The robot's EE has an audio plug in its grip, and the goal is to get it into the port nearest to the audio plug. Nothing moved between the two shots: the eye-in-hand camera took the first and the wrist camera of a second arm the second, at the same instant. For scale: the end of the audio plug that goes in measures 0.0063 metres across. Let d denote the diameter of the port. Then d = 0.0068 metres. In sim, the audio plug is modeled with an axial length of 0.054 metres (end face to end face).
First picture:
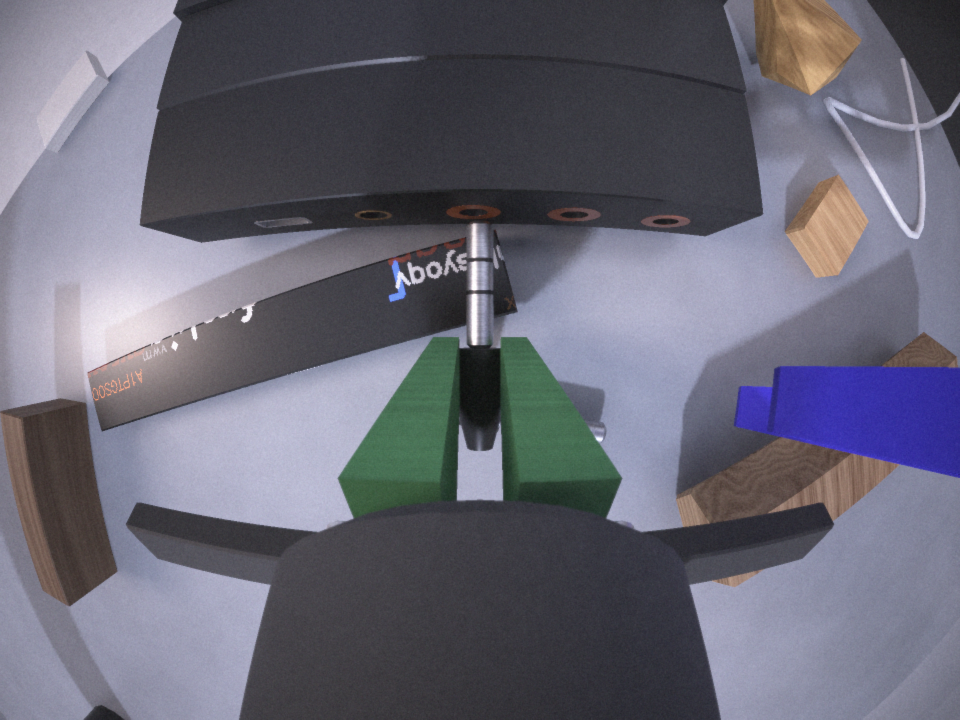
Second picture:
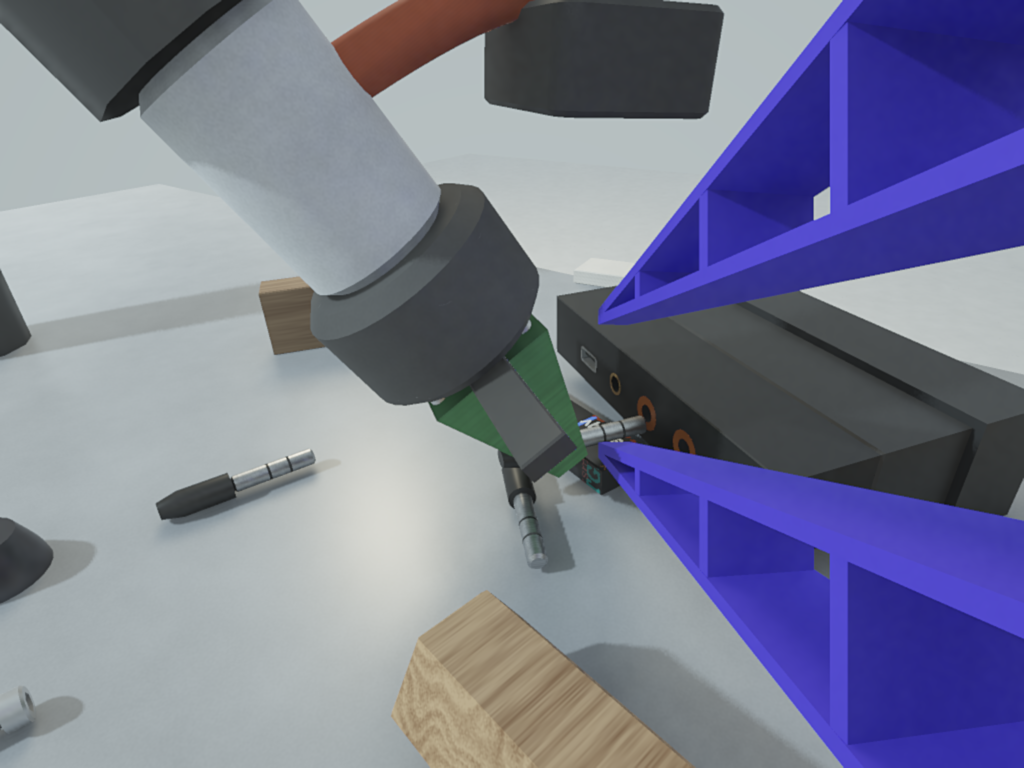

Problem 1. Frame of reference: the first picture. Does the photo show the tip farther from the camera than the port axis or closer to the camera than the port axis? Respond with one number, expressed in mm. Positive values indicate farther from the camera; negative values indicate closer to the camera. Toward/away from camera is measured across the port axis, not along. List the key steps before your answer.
The first picture: tip at (480, 222), port at (473, 212)
The second picture: tip at (643, 423), port at (646, 413)
Let g be the gap along the axis, d the offset away from the first picture's camera, and s the offset to the right in the first picture
s ≈ 1.5 mm
In the first picture it looks 2.4 mm out along the axis: 0.97 g + 0.26 d = 2.4
In the second picture it looks 3.4 mm across the axis (down is positive): 0.81 d + 0.59 s = 3.4
Solving: g = 1.6 mm, d = 3.1 mm
Final answer: 3.1
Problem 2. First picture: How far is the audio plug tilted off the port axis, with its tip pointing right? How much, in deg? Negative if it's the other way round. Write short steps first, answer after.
Tip at (480, 222)
50 mm back along its center line: (480, 431)
If it were straight, that would be at (480, 431)
The difference has a component of 0.0 px left
At about 4.15 px/mm, that's 0.0 / 4.15 = 0.0 mm
Its tail end leans asin(0.0 / 50) = 0° that way
Final answer: 0
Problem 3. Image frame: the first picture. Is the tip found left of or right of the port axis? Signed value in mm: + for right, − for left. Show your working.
Tip at (480, 222), port at (473, 212)
Gap along the axis ≈ 1.7 mm
Pushed straight in, it lands at (480, 215)
Its miss has a component of 6.5 px right
Scale that way ≈ 4.26 px/mm
Offset = 6.5 / 4.26 = 1.5 mm
Final answer: 1.5
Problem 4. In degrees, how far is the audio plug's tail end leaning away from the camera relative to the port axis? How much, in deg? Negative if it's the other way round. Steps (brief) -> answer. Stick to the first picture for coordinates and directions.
Tip at (480, 222)
50 mm back along its center line: (480, 431)
If it were straight, that would be at (480, 431)
The difference has a component of 0.0 px farther from the camera
At about 1.0 px/mm, that's 0.0 / 1.0 = 0.0 mm
Its tail end leans asin(0.0 / 50) = 0° that way
Final answer: 0
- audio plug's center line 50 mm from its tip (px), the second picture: (512, 456)
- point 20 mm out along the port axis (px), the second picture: (595, 425)
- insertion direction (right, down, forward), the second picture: [0.94, -0.20, 0.27]
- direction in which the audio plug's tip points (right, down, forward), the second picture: [0.94, -0.20, 0.27]
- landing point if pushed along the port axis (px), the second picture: (648, 422)
